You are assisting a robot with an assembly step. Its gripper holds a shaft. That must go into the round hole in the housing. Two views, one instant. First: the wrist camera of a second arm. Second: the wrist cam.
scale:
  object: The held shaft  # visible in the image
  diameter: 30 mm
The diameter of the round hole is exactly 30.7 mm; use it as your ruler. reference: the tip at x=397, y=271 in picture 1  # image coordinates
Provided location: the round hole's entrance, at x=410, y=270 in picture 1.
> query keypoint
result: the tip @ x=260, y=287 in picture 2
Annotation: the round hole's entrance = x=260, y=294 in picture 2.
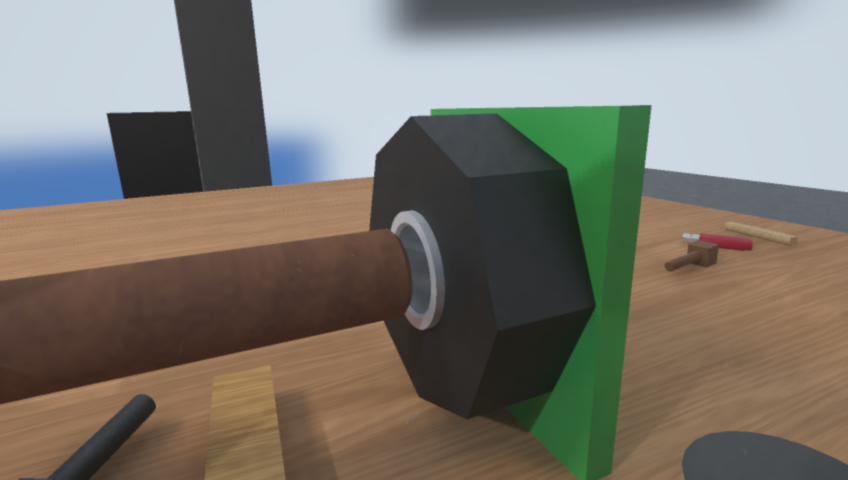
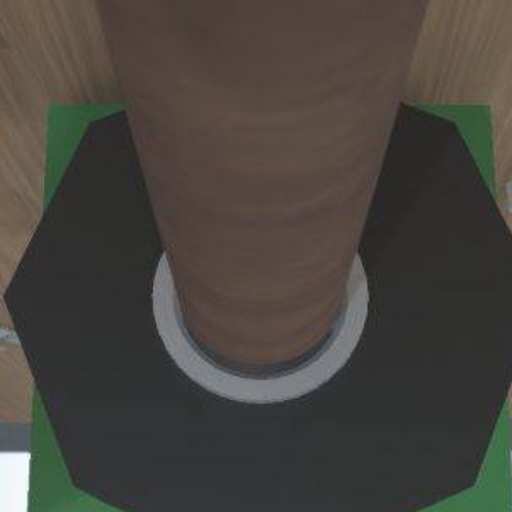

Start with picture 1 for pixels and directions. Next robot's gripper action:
It's lined up and straight, so guide it straight in.
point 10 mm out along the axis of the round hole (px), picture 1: x=382, y=275
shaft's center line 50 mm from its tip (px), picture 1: x=239, y=299
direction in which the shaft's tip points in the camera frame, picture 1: [0.91, -0.14, 0.39]
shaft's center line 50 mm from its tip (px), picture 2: x=260, y=153
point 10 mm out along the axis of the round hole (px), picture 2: x=260, y=276
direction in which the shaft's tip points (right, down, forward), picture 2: [0.00, 0.20, 0.98]
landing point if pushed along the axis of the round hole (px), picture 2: x=260, y=296
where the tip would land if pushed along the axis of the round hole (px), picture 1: x=410, y=269
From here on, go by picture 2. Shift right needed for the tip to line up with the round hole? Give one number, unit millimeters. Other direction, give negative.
0
